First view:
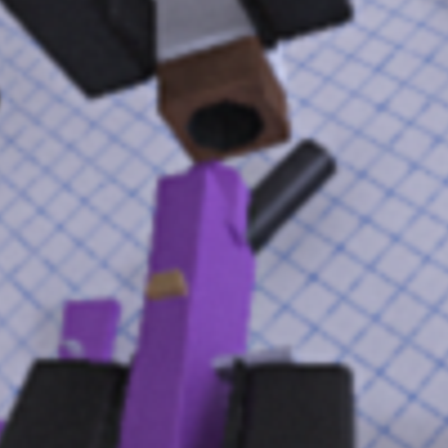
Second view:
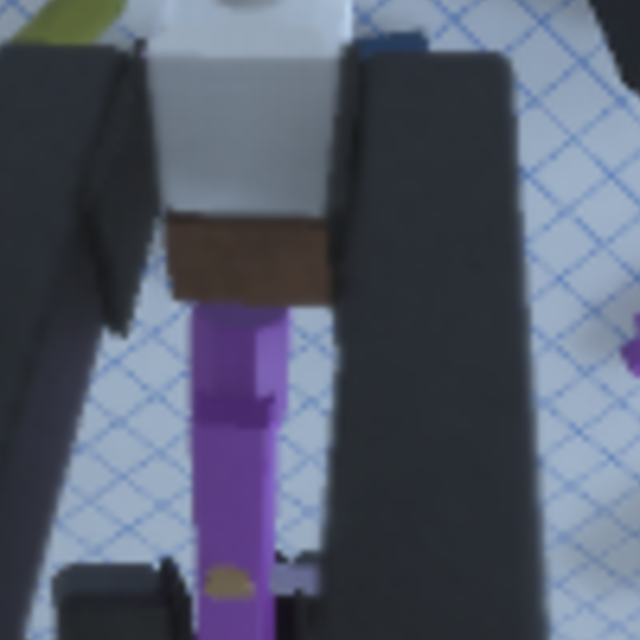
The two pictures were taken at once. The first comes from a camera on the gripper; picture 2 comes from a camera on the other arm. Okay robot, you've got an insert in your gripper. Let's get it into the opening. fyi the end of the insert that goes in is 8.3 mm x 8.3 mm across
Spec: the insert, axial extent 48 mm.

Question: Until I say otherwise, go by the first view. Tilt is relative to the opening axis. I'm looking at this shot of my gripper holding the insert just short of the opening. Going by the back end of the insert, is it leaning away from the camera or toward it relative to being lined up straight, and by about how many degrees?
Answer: Toward the camera, 9°
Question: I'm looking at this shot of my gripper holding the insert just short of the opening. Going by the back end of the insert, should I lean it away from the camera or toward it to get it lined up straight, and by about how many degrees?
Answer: Away from the camera, 9°
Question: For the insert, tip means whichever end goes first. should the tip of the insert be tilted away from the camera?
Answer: no
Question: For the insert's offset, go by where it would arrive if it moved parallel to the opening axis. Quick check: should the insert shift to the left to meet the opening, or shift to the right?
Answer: It should shift to the right.
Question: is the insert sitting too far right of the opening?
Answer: no
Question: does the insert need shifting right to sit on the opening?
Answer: yes
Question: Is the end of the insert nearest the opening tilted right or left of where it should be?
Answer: right
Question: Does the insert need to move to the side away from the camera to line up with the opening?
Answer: No
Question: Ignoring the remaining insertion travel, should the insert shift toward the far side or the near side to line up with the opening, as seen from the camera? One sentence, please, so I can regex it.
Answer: It should shift toward the near side.
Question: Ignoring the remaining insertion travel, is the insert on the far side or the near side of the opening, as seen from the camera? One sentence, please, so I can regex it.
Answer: It is on the far side.
